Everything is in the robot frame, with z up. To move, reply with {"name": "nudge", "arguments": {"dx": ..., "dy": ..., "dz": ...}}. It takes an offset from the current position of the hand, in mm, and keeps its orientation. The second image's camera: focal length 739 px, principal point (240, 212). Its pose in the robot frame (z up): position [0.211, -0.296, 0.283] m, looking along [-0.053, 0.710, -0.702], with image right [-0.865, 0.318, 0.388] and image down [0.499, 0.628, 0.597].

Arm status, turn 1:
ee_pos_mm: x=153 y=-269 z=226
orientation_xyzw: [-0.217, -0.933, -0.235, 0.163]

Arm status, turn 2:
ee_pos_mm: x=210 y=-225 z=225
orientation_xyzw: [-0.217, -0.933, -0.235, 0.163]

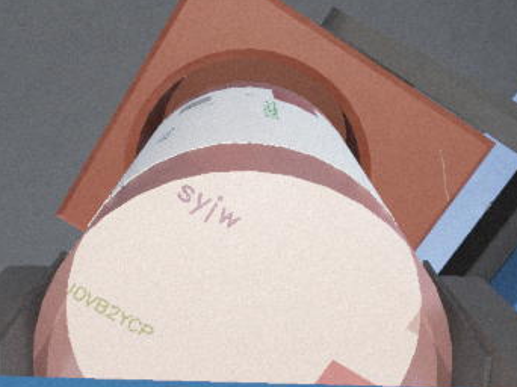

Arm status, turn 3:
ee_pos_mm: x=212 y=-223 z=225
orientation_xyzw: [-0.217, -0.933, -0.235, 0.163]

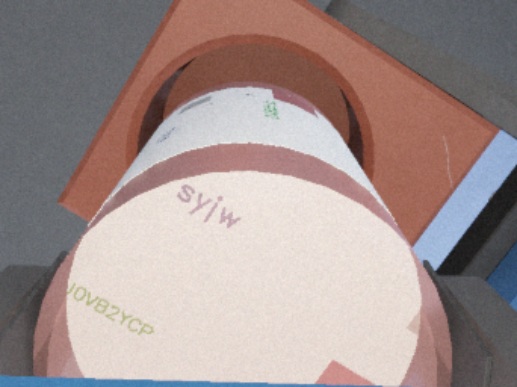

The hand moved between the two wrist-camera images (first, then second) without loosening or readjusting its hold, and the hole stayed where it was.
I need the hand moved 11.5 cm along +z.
{"name": "nudge", "arguments": {"dx": 0, "dy": 0, "dz": 115}}
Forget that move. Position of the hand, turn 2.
x=210 y=-225 z=225
